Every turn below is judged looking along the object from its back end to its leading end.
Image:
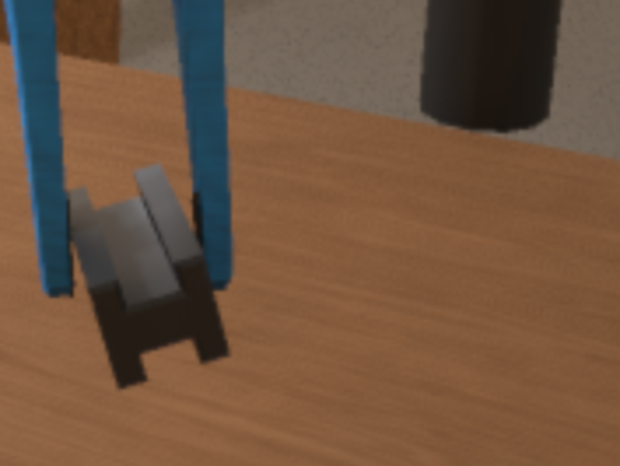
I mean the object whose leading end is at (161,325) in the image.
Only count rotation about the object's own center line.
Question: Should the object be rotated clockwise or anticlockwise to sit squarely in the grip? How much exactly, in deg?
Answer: 15° anticlockwise
